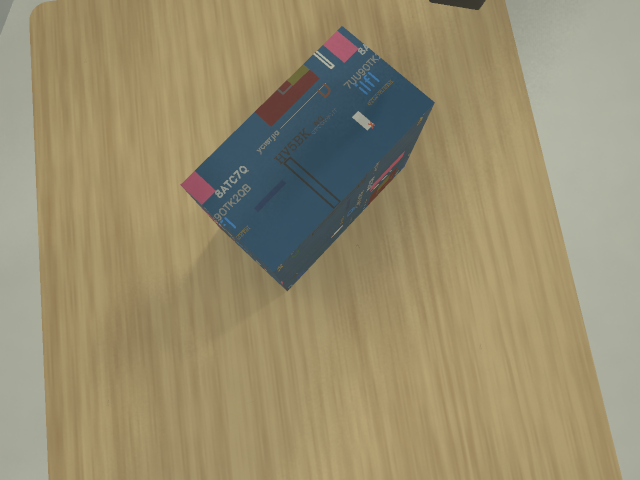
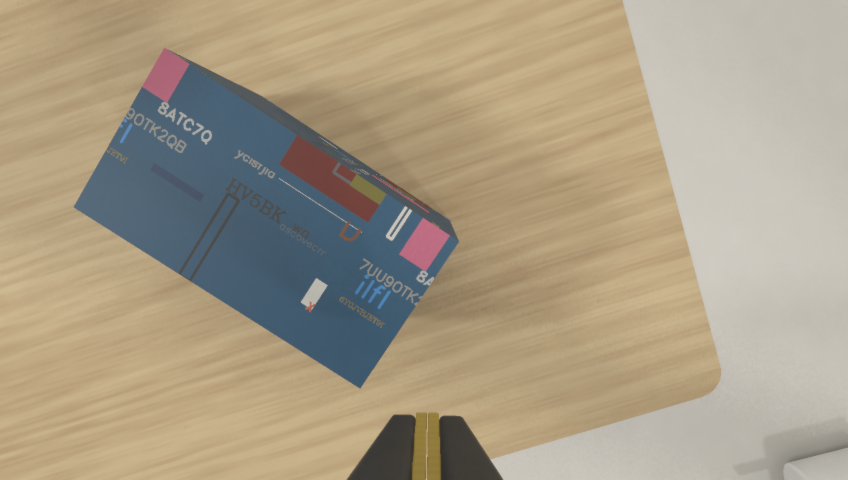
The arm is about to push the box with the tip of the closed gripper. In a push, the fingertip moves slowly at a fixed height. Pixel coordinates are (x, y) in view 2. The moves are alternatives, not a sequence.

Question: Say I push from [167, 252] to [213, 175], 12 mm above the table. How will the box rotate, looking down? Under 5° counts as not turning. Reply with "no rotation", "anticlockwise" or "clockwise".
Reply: clockwise

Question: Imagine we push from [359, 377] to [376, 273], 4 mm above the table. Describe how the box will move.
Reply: It slides, and turns counterclockwise by about 20° (seen from above).

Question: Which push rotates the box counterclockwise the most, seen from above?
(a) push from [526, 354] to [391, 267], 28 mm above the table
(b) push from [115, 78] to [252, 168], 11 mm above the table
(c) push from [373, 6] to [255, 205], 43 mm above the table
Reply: (c)

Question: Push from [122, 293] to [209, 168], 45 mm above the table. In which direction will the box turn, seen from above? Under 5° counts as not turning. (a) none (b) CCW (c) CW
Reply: c

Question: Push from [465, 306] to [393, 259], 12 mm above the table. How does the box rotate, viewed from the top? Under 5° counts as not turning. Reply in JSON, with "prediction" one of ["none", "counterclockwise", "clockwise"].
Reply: {"prediction": "none"}
